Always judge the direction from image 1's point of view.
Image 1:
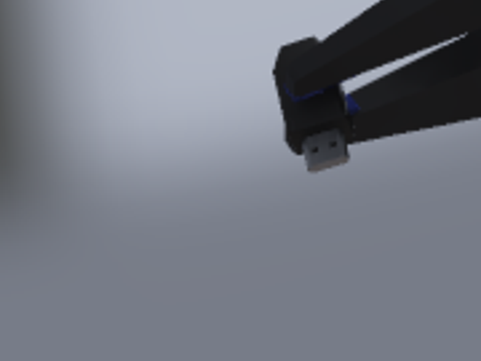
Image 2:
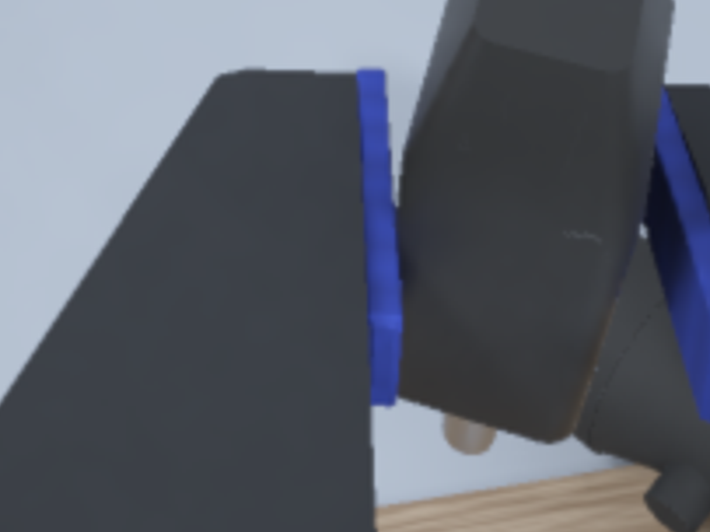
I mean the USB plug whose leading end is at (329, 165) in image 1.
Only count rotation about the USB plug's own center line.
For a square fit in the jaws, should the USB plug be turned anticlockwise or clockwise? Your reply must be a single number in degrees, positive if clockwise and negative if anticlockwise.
16

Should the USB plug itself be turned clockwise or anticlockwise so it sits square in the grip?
clockwise
